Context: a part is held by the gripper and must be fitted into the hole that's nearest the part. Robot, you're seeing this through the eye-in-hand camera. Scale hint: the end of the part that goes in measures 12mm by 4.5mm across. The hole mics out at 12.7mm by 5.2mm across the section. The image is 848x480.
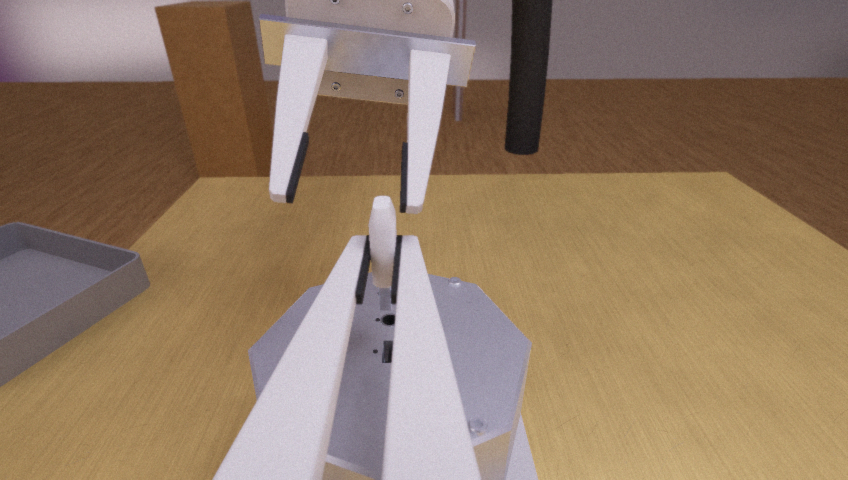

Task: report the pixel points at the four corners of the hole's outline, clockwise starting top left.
[382, 340], [395, 340], [394, 362], [381, 363]
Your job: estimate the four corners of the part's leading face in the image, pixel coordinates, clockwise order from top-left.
[382, 291], [393, 291], [391, 310], [379, 310]
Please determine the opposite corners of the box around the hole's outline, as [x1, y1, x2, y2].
[381, 340, 395, 363]
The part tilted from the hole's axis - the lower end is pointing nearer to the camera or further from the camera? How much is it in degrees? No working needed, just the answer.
0°
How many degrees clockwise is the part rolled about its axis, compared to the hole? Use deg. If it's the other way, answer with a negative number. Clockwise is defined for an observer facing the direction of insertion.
2
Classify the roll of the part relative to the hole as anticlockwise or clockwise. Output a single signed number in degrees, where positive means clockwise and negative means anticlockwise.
2
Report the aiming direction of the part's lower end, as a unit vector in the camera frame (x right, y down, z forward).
[0.00, 0.86, 0.51]
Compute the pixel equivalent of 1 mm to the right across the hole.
2.5
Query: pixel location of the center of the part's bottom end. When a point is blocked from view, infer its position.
[386, 300]
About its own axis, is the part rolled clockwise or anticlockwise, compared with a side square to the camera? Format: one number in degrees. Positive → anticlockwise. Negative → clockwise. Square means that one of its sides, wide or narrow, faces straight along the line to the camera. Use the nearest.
-6
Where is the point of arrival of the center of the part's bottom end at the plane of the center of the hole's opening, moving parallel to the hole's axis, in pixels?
[388, 342]
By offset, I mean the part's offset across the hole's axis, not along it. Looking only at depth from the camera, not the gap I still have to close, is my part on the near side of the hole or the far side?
It's on the far side.
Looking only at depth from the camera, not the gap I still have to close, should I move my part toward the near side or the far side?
Toward the near side.
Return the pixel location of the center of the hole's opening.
[388, 351]
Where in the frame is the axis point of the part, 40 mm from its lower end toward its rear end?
[381, 209]
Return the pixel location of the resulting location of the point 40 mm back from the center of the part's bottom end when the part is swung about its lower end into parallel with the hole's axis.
[381, 209]
